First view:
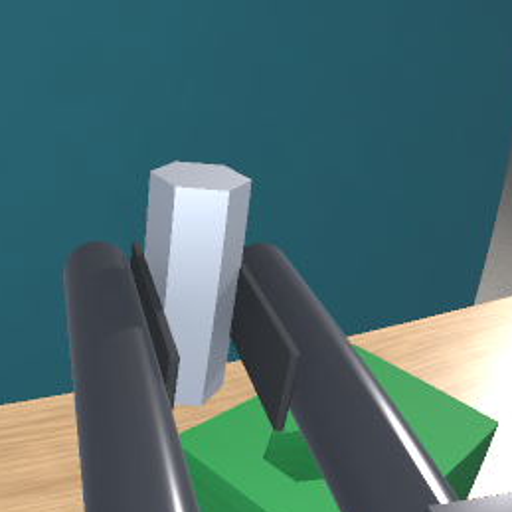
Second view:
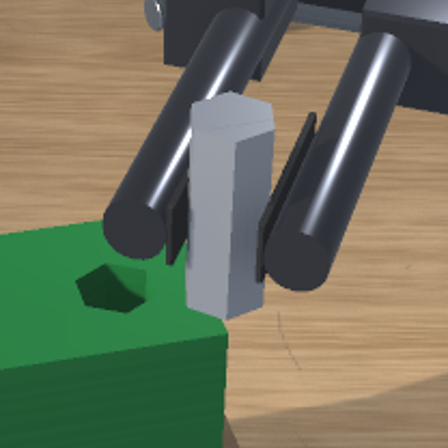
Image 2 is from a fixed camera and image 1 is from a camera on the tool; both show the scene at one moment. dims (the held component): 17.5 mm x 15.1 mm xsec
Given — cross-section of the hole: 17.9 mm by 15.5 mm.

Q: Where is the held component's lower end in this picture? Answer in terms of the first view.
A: [178, 382]
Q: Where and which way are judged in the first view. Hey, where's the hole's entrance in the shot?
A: [303, 454]
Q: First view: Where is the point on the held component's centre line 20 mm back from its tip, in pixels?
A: [189, 290]
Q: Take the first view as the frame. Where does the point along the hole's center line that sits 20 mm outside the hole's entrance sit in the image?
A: [325, 371]
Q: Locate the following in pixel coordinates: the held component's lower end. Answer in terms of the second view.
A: [223, 293]
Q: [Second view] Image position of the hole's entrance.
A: [116, 287]
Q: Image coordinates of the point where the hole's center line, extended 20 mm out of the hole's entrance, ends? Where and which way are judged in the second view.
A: [116, 209]
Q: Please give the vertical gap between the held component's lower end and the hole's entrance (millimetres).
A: 12.0
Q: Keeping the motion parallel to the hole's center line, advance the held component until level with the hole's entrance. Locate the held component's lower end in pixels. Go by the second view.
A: [221, 340]
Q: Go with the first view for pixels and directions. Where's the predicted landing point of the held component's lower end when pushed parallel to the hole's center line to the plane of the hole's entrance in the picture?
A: [171, 430]
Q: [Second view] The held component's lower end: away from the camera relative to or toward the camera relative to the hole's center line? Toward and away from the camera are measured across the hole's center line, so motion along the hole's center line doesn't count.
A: toward
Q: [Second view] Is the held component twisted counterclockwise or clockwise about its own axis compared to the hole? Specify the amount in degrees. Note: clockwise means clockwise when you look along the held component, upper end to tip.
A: 13° clockwise
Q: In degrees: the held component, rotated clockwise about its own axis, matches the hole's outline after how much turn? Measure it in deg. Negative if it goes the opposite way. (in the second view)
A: -13
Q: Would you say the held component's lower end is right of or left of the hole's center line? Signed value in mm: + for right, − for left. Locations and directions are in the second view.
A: 22.1
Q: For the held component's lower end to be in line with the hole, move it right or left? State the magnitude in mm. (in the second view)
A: 22.1 mm left
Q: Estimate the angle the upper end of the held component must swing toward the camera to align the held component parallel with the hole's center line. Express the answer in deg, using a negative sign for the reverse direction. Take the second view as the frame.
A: 0
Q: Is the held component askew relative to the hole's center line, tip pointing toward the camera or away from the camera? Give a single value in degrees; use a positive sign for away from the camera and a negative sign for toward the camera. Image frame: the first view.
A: 0
